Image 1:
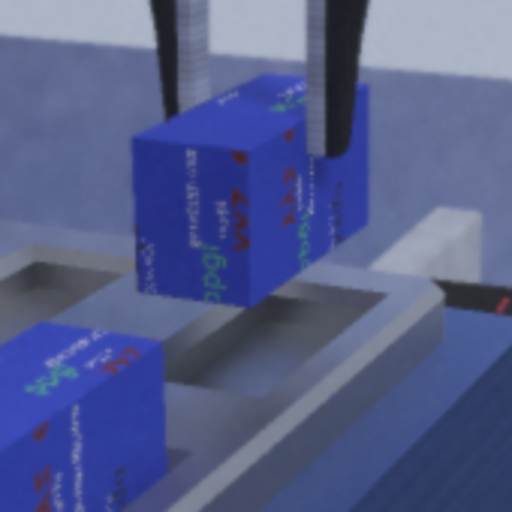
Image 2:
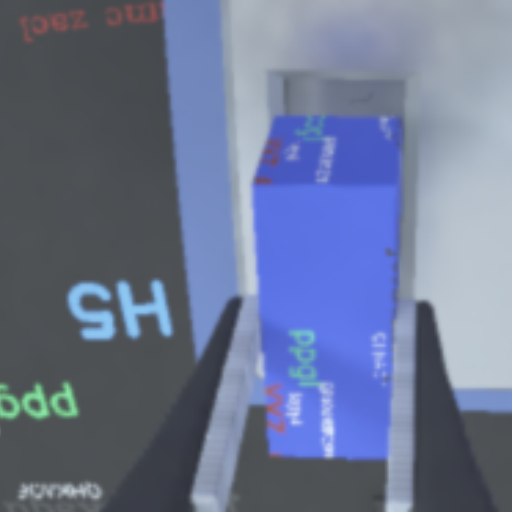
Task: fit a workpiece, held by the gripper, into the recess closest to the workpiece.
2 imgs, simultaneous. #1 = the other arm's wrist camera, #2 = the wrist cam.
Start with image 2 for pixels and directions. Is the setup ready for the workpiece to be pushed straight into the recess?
Yes. It's lined up and straight, so guide it straight in.
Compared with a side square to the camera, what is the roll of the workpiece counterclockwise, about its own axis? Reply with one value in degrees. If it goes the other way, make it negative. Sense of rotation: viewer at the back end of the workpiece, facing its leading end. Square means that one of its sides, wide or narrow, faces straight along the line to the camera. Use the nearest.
8
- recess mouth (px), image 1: (260, 331)
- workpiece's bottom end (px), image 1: (258, 257)
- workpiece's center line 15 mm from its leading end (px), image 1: (257, 147)
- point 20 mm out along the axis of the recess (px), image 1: (259, 188)
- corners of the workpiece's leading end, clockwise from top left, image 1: (137, 293), (266, 212), (368, 225), (250, 309)
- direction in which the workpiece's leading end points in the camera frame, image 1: [-0.01, 0.94, 0.33]
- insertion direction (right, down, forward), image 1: [-0.01, 0.94, 0.33]
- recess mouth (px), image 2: (344, 212)
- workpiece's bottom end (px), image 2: (339, 248)
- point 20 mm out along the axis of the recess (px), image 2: (333, 286)
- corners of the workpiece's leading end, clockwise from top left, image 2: (275, 115), (401, 116), (397, 366), (287, 364)
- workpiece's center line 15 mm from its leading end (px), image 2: (330, 309)
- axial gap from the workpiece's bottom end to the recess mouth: 10 mm
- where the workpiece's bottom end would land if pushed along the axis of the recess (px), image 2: (345, 212)
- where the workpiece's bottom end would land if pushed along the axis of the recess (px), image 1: (259, 331)
